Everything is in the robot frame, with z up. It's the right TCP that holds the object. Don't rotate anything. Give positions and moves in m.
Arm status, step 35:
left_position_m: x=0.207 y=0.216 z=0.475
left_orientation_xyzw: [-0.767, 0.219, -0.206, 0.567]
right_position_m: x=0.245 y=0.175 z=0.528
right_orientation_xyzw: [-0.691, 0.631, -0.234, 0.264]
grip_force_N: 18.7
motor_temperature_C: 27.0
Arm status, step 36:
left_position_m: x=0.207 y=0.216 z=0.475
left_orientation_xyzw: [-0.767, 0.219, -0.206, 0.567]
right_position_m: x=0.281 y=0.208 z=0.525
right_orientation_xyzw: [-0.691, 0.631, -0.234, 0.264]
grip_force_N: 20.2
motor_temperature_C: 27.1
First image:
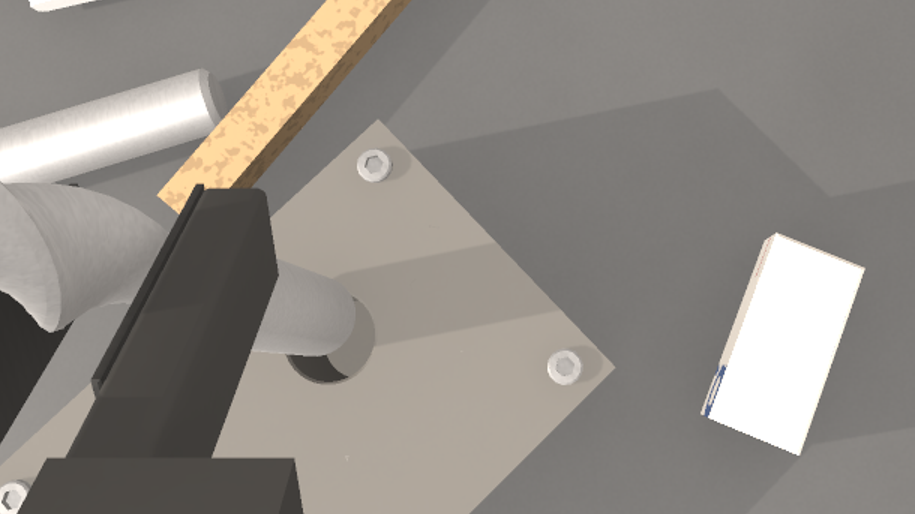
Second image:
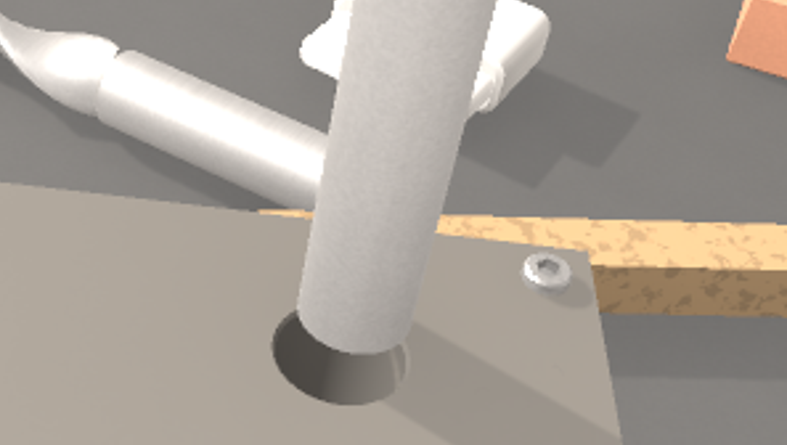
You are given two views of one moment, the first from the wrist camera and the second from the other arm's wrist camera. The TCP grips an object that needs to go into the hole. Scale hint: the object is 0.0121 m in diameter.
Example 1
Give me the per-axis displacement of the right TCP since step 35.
x=0.036 y=0.033 z=-0.003
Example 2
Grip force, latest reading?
20.2 N
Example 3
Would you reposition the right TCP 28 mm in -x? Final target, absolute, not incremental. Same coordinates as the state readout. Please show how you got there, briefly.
Now at x=0.281 y=0.208 z=0.525
Move by x=-0.028 y=0.000 z=0.000
x: 0.281 - 0.028 = 0.253
y: 0.208 + 0.000 = 0.208
z: 0.525 + 0.000 = 0.525
Answer: x=0.253 y=0.208 z=0.525
